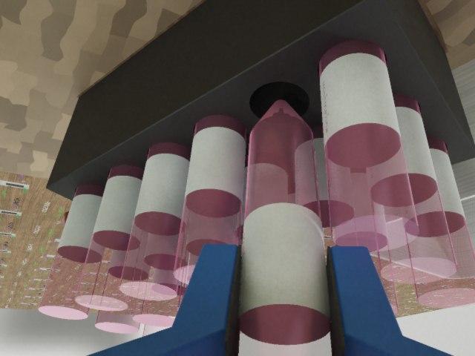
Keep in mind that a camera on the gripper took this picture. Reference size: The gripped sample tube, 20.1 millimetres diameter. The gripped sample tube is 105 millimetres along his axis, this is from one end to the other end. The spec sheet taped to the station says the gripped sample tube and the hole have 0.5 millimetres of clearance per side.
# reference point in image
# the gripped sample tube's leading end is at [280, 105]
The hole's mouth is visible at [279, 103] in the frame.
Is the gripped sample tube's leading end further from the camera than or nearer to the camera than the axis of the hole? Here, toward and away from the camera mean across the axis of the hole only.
nearer

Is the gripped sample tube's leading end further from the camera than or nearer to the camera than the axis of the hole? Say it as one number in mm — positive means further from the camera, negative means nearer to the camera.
-1.2

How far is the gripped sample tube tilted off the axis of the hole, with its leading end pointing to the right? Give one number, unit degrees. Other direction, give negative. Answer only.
-1

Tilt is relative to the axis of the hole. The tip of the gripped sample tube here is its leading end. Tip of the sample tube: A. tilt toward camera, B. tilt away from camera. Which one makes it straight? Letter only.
A

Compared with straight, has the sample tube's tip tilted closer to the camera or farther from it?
Farther from the camera.

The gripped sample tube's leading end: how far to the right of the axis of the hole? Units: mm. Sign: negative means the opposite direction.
0.5
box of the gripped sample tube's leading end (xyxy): [273, 99, 288, 111]
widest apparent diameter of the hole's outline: 60 px
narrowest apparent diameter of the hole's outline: 42 px
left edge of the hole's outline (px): [249, 104]
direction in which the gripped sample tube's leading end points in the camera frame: [0.06, -0.72, 0.69]
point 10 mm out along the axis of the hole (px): [279, 125]
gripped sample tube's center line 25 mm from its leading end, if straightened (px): [280, 164]
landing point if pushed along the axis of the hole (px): [280, 101]
